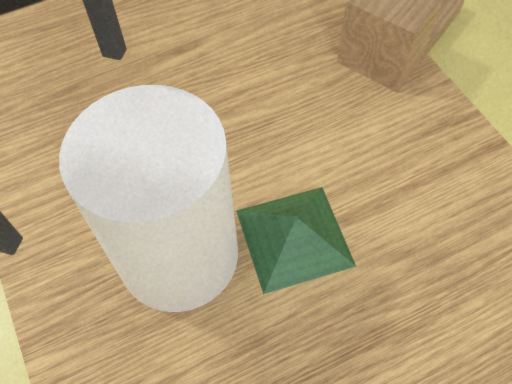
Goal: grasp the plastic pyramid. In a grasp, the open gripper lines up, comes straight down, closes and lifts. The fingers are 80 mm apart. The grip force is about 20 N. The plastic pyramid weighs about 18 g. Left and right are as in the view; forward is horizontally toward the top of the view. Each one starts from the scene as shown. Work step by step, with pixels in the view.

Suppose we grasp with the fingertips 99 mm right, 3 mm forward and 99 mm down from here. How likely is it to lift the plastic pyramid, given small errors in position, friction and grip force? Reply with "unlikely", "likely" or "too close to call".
Open fingertips: (300, 317) and (335, 181)
Their height above the table: 7 mm
Way in: clear.
The fingers overlap it by 9 mm from their tips.
They meet a corner or a slope.
That's too steep for friction to hold.
Answer: unlikely

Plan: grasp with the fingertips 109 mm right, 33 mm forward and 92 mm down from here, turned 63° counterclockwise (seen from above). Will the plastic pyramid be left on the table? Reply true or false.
Open fingertips: (280, 146) and (398, 234)
Their height above the table: 14 mm
Way in: clear.
Between the pads: nothing. They close 10 mm short of it.
Answer: true

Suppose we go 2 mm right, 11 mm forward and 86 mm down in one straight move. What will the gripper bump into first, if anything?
Path of the gripper's tip: (66, 138) to (127, 220)
Height above the table: 106 mm to 20 mm
Nothing is in the way.
Answer: Nothing
